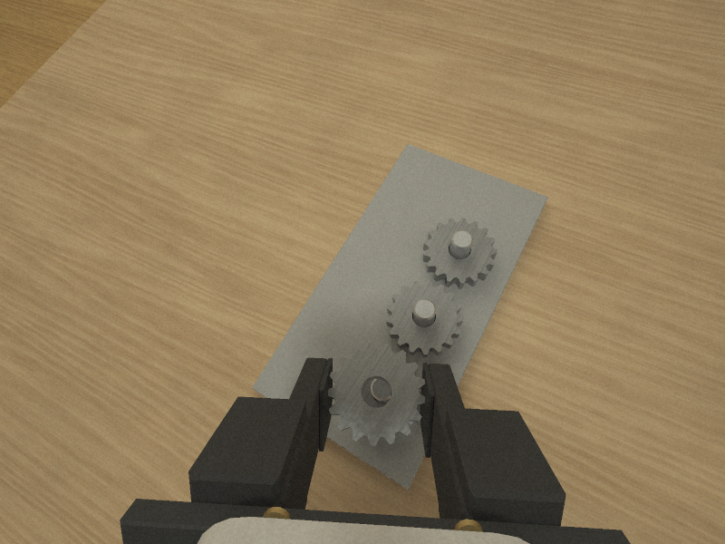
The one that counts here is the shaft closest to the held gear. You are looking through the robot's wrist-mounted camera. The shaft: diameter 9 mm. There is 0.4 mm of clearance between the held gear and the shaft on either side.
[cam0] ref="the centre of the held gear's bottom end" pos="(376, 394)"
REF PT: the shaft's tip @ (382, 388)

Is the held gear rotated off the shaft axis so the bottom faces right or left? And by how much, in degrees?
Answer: left, 5 degrees
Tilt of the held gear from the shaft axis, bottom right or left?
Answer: left
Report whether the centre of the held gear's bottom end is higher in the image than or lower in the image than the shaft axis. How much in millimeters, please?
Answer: lower, 3 mm
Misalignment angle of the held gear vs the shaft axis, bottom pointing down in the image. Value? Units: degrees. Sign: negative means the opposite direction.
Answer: 0
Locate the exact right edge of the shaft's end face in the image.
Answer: (392, 387)
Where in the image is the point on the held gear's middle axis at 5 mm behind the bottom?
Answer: (376, 392)
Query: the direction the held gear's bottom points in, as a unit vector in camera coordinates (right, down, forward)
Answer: [0.03, 0.39, 0.92]
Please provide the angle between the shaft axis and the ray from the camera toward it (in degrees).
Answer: 7 degrees
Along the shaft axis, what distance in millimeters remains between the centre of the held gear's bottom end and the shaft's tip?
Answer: Hard to tell from nearly end-on: probably 7 to 24 mm. A look from the side would help.
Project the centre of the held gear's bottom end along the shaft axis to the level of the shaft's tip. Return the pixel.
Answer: (379, 397)
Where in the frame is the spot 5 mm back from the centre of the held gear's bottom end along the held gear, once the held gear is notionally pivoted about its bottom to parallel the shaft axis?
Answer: (375, 392)
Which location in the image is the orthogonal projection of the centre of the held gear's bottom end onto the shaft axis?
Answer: (379, 383)
